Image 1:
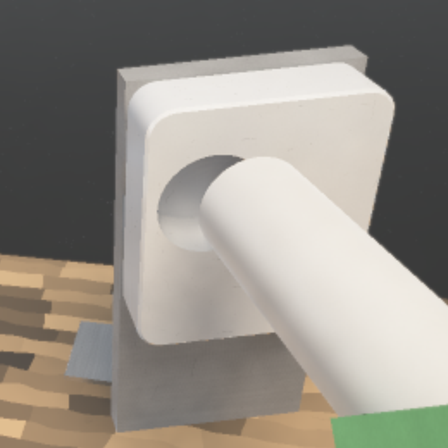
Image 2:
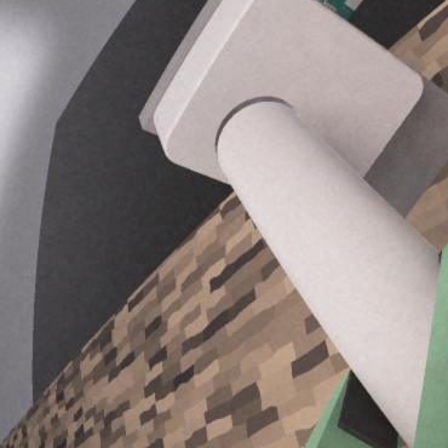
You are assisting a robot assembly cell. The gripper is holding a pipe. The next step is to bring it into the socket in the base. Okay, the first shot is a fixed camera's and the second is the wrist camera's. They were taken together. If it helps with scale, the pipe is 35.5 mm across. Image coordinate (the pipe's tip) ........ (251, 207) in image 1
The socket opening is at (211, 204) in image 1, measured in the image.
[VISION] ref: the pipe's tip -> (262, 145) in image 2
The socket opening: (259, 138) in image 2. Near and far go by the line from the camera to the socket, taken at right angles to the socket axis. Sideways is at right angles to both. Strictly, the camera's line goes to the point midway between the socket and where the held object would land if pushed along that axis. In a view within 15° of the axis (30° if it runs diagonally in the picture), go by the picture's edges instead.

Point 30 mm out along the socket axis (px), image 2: (284, 174)
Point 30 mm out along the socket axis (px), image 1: (241, 250)
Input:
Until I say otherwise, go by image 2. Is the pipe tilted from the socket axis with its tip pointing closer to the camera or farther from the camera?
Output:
Farther
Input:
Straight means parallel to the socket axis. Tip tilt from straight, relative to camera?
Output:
3° away from the camera.
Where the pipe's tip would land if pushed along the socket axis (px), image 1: (227, 174)
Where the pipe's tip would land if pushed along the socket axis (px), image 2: (244, 119)
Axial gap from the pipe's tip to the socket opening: 23 mm
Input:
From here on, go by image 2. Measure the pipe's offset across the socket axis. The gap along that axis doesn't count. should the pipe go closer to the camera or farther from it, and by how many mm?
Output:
farther from the camera, 12 mm
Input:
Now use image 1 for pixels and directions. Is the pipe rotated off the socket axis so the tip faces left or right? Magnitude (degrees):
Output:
Left, 3°
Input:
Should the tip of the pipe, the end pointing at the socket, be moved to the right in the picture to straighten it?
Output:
Yes
